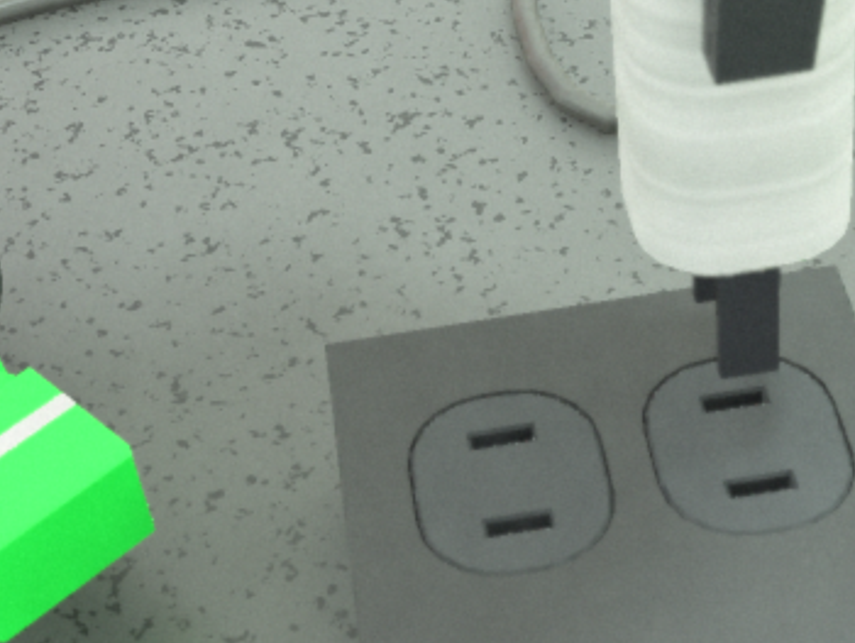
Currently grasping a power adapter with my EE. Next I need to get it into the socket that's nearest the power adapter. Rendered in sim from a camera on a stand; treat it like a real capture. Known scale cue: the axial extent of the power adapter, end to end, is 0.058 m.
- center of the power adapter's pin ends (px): (735, 334)
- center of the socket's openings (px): (747, 440)
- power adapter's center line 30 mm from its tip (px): (732, 103)
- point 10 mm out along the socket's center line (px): (747, 375)
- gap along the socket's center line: 8 mm
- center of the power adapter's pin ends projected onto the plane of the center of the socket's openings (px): (734, 384)
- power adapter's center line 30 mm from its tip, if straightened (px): (735, 113)
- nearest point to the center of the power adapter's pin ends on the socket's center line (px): (747, 390)
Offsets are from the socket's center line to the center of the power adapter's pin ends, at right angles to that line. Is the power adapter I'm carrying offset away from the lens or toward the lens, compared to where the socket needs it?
It's offset away from the lens.
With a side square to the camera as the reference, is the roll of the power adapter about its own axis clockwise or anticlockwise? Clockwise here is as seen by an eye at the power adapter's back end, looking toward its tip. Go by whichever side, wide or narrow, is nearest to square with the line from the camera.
anticlockwise
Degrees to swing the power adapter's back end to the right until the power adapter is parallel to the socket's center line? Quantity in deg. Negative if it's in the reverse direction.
1
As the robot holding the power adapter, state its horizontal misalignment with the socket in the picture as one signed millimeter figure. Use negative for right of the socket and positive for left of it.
+1 mm
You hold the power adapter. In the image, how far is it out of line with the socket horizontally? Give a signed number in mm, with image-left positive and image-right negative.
+1 mm
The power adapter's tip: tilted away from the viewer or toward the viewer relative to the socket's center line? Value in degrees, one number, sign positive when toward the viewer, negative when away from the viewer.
3
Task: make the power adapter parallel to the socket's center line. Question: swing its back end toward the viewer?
yes
